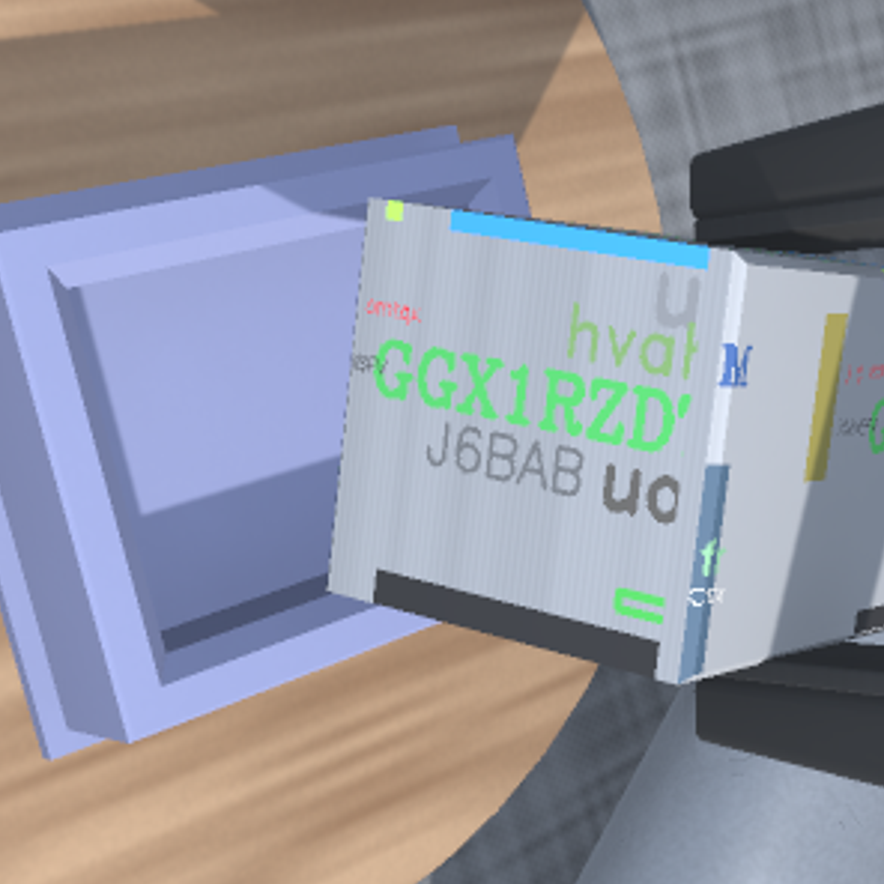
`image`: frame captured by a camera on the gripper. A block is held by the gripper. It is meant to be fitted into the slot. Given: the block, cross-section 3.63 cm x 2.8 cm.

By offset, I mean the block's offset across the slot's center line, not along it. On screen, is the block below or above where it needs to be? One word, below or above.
above

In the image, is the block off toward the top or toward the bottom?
Top

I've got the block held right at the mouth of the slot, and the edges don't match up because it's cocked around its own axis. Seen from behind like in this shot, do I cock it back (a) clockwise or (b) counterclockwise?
b

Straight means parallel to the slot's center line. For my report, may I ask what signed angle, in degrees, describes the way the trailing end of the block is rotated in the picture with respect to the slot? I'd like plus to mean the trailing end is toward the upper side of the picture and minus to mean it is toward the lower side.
-11°

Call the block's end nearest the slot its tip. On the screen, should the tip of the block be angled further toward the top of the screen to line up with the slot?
No

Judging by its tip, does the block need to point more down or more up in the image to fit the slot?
down

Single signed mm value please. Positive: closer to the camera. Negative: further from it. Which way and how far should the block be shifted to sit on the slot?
1

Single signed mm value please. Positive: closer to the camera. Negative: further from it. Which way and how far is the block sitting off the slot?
-1

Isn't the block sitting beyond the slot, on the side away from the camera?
Yes

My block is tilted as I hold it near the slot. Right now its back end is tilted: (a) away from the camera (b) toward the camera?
a

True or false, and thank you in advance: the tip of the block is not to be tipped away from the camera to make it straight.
False
